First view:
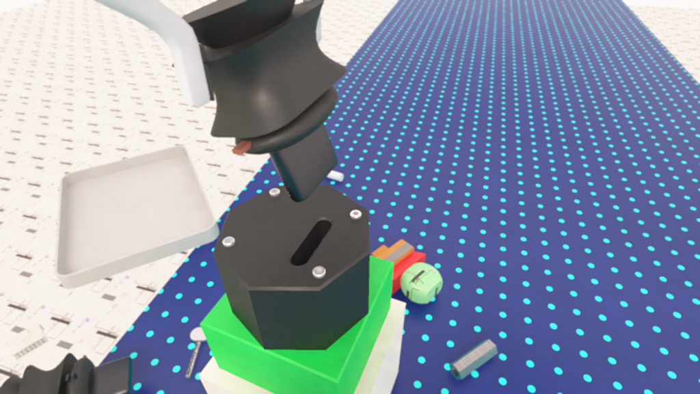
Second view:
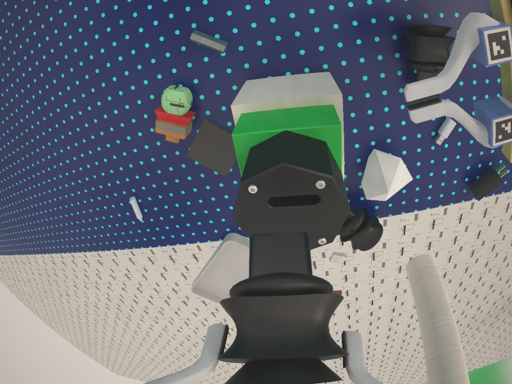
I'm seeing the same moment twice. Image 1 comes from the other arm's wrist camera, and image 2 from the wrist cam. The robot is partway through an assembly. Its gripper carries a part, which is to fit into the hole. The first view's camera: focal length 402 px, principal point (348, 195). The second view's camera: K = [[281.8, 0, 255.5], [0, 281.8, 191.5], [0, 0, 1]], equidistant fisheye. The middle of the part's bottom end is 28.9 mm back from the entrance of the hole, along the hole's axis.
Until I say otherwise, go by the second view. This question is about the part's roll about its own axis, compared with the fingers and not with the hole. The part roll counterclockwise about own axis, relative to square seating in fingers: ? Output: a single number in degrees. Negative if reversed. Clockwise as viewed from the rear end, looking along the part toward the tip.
-0.8

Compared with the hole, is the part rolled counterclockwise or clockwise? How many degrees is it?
Clockwise, 6.7°

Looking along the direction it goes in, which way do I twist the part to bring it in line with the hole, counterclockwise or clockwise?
Twist it 6.7° counterclockwise.

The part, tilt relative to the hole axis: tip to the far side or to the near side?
Near side

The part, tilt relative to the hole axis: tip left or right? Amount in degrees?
Left, 5.7°

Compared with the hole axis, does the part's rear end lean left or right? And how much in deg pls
Right, 5.7°

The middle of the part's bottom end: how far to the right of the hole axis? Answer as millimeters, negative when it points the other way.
-7.3

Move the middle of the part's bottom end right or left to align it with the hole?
Right

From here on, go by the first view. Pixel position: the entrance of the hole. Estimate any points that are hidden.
(311, 239)

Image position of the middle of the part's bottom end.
(316, 180)

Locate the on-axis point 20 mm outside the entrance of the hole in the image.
(308, 206)

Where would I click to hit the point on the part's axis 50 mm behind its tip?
(267, 67)

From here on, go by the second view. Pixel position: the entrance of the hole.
(294, 202)

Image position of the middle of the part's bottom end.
(279, 236)

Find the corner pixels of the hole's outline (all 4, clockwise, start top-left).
(267, 198), (319, 195), (319, 205), (269, 208)

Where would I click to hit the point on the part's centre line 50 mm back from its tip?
(282, 332)

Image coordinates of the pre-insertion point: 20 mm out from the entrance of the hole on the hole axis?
(293, 225)

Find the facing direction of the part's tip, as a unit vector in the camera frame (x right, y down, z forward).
[0.01, -0.79, 0.61]

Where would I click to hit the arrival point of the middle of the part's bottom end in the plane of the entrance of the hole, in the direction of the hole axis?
(281, 201)

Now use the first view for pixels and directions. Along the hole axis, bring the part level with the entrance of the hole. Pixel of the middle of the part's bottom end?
(320, 230)

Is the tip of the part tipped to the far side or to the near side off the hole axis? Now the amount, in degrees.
Near side, 5.7°

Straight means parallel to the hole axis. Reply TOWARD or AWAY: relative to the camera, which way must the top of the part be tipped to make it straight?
TOWARD

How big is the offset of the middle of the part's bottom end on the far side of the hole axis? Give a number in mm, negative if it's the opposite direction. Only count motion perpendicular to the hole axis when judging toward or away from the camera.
5.7

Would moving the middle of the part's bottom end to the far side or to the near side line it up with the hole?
Near side
